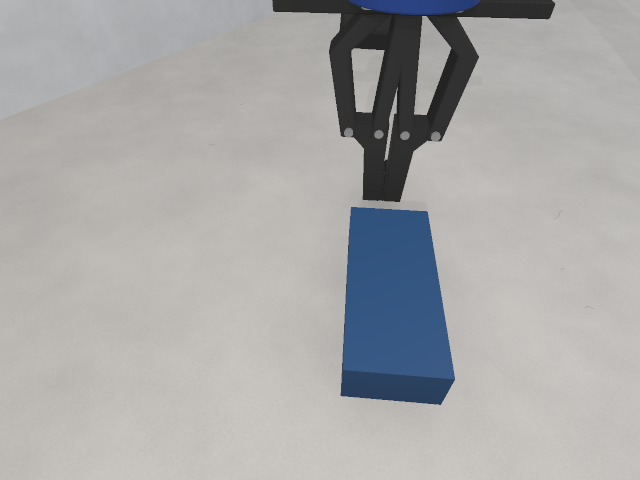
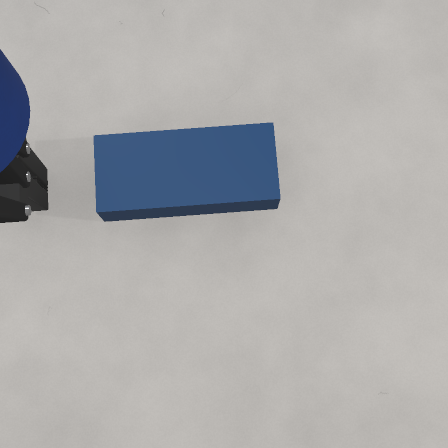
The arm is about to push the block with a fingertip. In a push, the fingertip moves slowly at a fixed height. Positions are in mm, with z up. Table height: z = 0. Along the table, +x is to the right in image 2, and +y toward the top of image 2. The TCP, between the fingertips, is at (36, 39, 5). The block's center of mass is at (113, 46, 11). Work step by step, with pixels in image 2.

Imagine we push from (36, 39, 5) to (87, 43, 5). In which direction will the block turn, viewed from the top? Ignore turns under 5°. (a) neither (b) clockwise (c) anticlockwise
Center of mass: (187, 173)
Path: (34, 190) to (137, 182)
Looking along the push, its line passes 1 mm right of the center of mass.
That leaves almost no lever to turn it.
Answer: a
